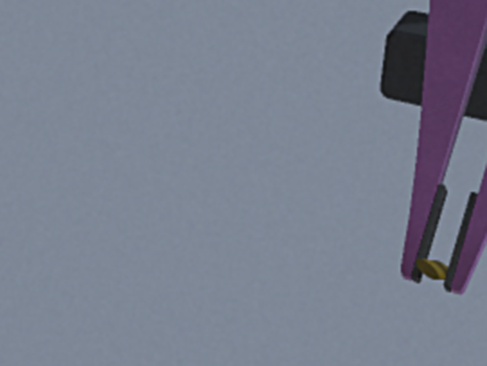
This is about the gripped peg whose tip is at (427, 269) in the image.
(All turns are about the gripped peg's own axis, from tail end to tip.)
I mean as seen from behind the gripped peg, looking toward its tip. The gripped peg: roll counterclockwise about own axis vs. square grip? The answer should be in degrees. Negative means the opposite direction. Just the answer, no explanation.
+26.5

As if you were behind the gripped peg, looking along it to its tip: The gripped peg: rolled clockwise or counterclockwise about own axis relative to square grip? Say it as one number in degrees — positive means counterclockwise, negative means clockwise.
+26.5

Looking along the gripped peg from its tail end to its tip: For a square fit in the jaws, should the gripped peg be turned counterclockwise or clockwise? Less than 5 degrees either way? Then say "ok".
Clockwise
